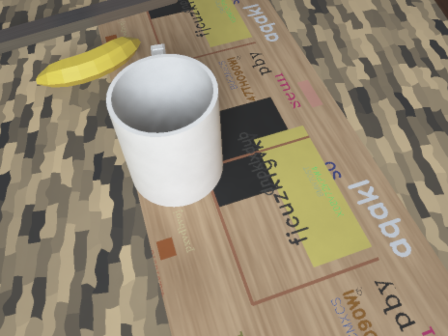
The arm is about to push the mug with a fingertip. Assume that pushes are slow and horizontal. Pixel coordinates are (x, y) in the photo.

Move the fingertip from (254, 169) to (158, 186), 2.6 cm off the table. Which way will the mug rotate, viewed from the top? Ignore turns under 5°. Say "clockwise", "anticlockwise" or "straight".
clockwise
